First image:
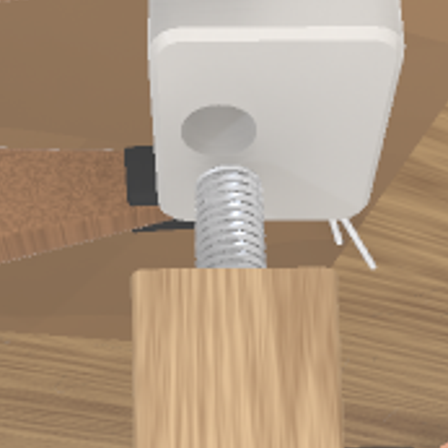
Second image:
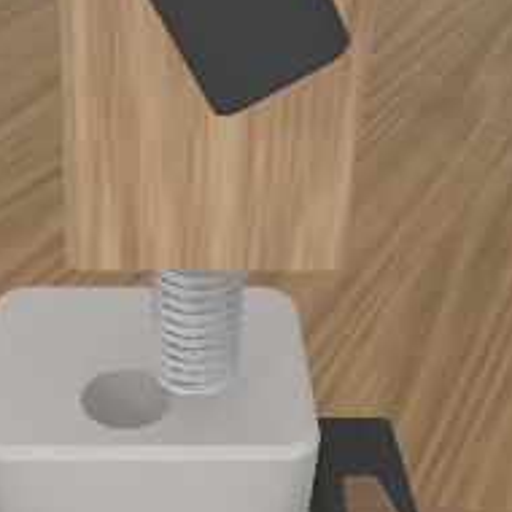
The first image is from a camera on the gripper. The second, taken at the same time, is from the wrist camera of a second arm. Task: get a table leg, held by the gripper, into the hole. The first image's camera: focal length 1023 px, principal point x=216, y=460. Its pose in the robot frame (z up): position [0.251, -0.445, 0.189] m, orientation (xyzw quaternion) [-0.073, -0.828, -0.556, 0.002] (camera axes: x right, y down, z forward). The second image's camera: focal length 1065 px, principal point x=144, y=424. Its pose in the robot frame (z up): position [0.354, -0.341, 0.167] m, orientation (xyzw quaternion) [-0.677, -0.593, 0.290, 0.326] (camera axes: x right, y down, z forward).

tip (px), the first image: x=228, y=184
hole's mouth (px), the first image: x=218, y=131
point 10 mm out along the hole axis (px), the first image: x=220, y=191
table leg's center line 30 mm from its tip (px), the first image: x=233, y=370
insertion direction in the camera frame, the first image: [-0.02, -0.93, 0.38]
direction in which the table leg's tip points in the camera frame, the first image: [-0.02, -0.93, 0.38]
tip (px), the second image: x=194, y=370
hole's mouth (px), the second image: x=126, y=398
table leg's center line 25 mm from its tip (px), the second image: x=202, y=174
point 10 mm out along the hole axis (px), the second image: x=125, y=329
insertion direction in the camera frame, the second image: [0.00, 0.74, 0.67]
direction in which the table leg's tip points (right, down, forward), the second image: [0.00, 0.74, 0.67]
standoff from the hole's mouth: 3 mm
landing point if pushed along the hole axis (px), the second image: x=193, y=390
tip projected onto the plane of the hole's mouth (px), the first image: x=228, y=168
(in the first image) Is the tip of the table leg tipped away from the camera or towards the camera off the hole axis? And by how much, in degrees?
0 degrees
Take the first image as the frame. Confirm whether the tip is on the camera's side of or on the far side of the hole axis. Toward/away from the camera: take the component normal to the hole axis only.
far side
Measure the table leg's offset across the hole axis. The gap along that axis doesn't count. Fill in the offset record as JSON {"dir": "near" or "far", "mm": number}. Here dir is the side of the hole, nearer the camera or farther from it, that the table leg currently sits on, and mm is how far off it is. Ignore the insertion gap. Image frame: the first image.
{"dir": "far", "mm": 8}
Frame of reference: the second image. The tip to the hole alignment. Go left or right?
left
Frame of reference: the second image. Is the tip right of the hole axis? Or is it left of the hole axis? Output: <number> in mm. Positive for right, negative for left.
8
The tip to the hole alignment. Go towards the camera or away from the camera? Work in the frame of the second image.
towards
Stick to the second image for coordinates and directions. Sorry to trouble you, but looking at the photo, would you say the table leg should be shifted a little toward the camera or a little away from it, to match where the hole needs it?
toward
